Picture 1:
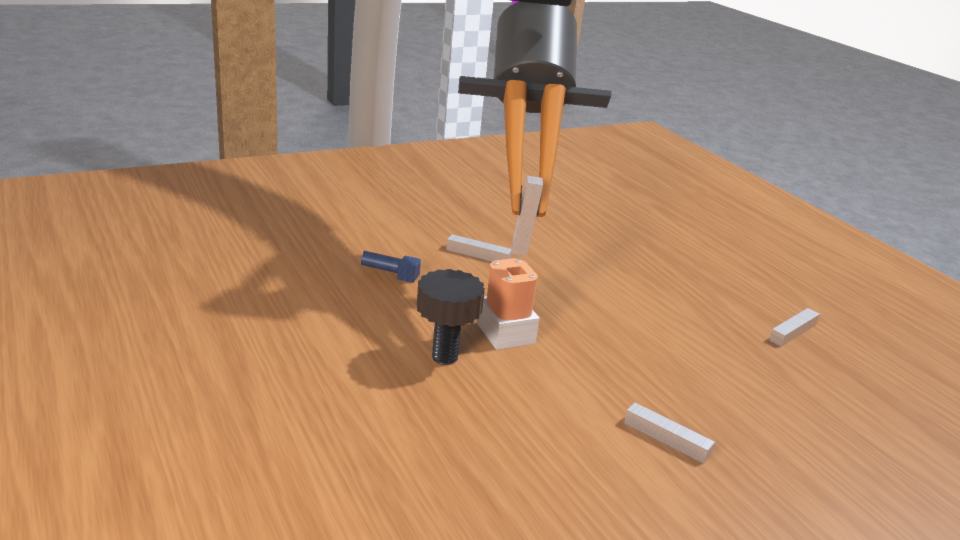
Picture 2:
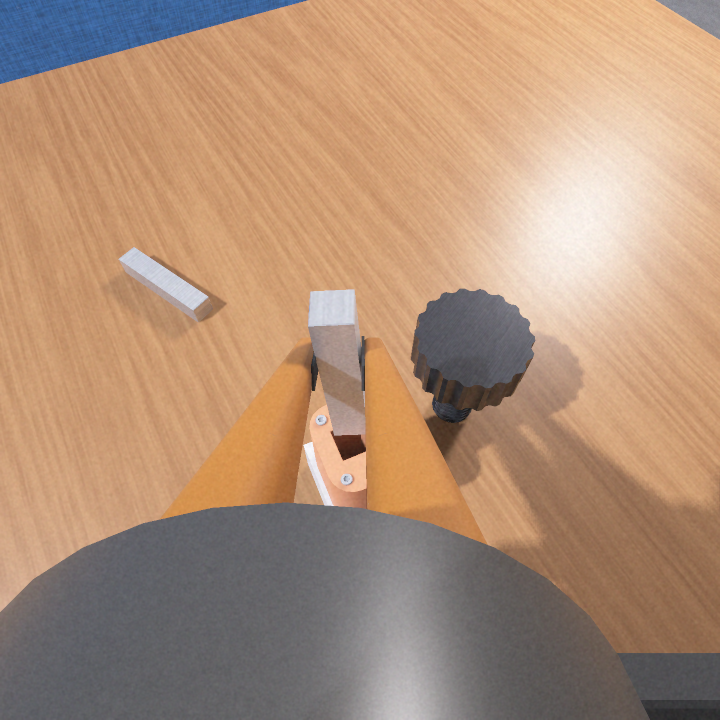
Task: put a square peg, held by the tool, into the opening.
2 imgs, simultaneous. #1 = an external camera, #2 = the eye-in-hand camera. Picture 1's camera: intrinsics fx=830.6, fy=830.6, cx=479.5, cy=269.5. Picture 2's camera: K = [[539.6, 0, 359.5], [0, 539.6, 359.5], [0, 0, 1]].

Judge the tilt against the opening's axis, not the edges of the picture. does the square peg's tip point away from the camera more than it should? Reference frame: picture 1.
yes

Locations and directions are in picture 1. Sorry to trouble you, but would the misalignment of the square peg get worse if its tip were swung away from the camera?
Yes

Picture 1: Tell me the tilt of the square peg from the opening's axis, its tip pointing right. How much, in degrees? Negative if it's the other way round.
-4

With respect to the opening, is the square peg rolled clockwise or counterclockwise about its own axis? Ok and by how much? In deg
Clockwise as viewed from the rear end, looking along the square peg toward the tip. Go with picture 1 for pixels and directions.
23 degrees clockwise

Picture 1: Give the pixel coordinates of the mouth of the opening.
[516, 270]

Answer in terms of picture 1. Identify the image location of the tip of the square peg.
[519, 251]

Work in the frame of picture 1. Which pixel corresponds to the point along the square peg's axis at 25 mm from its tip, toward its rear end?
[525, 222]

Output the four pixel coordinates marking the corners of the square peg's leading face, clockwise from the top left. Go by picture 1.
[511, 246], [526, 248], [526, 256], [511, 253]

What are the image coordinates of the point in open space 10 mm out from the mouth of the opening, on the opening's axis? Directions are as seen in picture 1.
[517, 259]

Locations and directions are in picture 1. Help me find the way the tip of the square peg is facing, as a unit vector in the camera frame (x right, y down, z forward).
[-0.17, 0.84, 0.52]

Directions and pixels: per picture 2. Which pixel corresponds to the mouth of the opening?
[352, 439]

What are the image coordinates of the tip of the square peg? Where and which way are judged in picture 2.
[351, 420]

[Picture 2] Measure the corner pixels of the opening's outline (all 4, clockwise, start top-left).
[330, 431], [361, 419], [374, 447], [343, 460]

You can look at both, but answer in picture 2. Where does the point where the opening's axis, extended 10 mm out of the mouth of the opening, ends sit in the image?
[351, 428]

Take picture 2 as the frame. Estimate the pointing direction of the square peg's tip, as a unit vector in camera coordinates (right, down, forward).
[0.07, 0.56, 0.82]

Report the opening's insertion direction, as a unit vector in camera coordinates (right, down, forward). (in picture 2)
[0.00, 0.52, 0.86]

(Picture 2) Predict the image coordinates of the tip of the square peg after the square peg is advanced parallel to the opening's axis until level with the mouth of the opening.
[352, 439]

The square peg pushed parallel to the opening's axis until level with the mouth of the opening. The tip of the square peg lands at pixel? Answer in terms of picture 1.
[516, 270]

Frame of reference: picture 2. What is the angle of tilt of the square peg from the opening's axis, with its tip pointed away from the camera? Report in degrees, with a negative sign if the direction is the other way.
-3

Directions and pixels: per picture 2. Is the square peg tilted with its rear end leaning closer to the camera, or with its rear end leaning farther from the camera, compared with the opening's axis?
Farther
